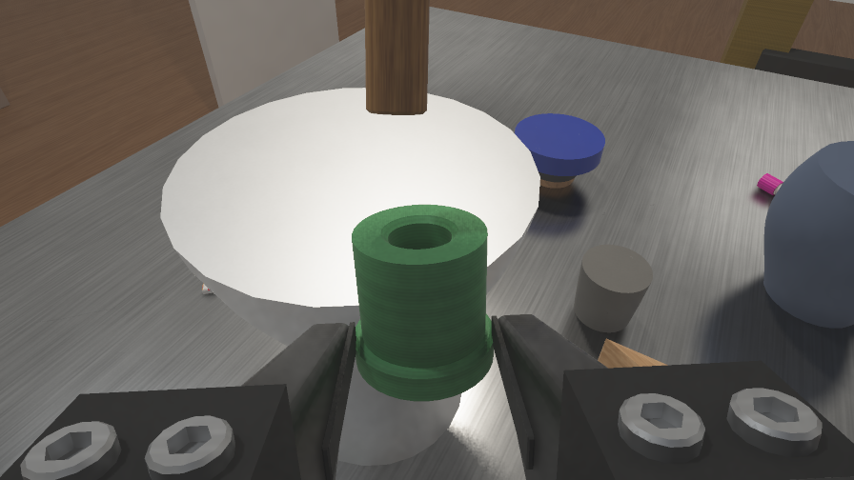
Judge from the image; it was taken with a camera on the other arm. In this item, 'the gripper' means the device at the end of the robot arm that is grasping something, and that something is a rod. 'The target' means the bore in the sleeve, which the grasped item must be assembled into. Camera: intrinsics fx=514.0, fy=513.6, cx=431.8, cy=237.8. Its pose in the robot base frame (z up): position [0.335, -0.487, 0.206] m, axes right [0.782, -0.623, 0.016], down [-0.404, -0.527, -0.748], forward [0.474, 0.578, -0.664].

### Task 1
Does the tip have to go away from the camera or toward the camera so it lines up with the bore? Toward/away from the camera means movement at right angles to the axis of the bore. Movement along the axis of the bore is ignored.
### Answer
Toward
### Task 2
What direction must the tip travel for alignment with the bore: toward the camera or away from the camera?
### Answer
Toward
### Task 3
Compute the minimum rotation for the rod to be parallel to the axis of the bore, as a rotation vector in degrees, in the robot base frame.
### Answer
[5, -8, 1]
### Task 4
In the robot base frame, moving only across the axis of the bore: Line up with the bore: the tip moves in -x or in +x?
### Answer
-x
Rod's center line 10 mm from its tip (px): (397, 39)
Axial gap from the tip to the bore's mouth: 17.0 mm
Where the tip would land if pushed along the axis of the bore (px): (402, 218)
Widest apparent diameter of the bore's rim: 64 px
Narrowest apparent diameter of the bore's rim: 28 px
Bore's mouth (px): (419, 231)
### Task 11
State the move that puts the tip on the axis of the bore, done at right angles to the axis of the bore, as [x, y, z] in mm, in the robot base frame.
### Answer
[-0.7, -5.4, 1.4]
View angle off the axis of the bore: 64°
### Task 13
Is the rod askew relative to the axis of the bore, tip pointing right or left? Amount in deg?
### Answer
4° left
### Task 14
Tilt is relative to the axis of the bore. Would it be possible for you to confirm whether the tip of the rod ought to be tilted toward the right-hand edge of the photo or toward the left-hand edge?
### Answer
It ought to be tilted toward the right-hand edge.
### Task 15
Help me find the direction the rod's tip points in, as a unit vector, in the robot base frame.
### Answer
[-0.26, -0.30, -0.92]
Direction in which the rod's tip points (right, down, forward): [-0.03, 0.95, 0.31]
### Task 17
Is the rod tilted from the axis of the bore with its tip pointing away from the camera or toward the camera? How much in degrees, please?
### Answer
9° toward
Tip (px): (396, 112)
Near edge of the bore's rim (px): (420, 245)
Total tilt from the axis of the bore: 9°
